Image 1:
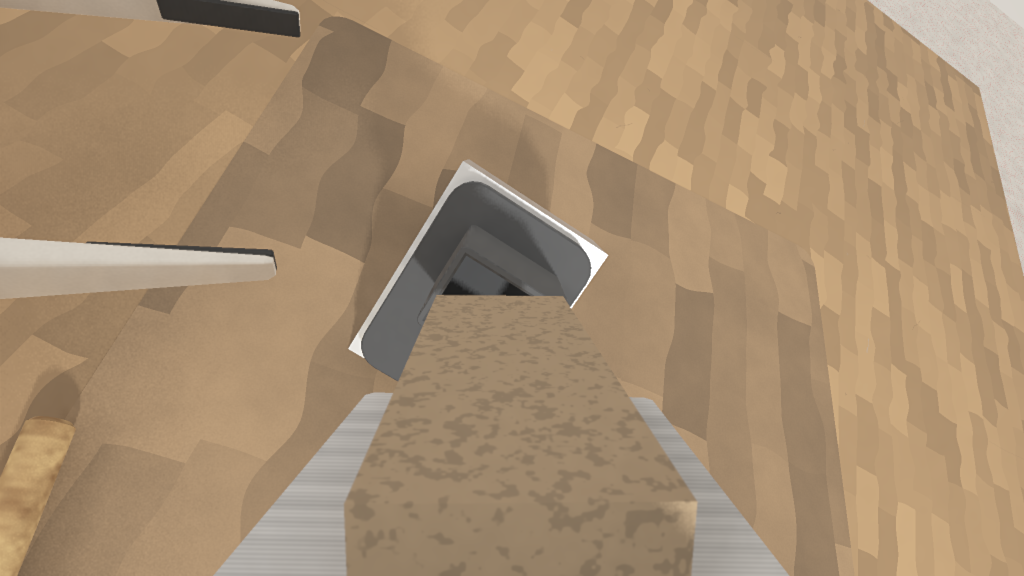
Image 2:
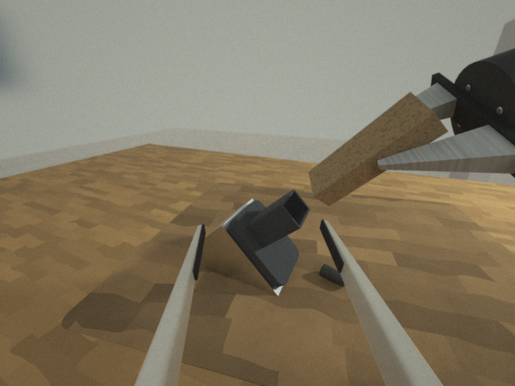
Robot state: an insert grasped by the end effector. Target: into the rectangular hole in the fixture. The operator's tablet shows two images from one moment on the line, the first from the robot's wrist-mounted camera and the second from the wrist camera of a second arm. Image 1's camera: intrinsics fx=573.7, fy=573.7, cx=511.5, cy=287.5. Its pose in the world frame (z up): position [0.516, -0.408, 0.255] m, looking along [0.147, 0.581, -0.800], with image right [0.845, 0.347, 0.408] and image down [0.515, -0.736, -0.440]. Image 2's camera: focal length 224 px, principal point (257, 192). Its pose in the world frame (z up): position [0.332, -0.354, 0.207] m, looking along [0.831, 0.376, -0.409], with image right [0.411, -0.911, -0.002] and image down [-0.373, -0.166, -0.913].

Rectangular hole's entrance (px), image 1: (495, 318)
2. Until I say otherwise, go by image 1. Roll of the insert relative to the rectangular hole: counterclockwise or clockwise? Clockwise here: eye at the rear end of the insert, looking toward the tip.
Counterclockwise
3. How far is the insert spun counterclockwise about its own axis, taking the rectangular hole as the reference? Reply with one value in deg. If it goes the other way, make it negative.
32
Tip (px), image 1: (499, 333)
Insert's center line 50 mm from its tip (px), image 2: (363, 156)
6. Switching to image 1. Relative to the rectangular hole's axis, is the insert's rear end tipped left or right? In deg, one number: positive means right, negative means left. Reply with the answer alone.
1
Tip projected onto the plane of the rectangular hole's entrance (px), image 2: (293, 203)
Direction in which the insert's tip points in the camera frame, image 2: [-0.62, 0.54, 0.57]
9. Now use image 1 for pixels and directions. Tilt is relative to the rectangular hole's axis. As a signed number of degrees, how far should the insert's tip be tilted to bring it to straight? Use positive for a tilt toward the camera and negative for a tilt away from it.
+3°
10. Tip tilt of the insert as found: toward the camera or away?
As found, the tip is tilted 3° away from the camera.
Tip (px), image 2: (318, 188)
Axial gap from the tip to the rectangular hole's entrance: 32 mm
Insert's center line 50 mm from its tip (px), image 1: (505, 400)
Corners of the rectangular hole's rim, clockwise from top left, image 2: (294, 191), (308, 208), (299, 225), (283, 205)
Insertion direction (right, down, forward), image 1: [-0.01, -0.24, 0.97]
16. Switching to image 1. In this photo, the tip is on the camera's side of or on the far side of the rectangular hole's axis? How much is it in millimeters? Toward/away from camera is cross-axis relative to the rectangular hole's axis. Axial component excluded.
Camera's side, 5 mm
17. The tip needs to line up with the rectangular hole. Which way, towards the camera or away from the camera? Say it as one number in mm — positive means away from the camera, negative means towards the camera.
5
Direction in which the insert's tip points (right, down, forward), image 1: [-0.04, -0.18, 0.98]
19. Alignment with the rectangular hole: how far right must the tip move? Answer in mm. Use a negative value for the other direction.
-1
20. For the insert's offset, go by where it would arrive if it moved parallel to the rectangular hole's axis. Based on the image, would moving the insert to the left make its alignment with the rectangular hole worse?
No
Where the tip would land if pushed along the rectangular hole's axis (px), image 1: (500, 303)
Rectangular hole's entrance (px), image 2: (297, 207)
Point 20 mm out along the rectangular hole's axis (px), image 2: (311, 198)
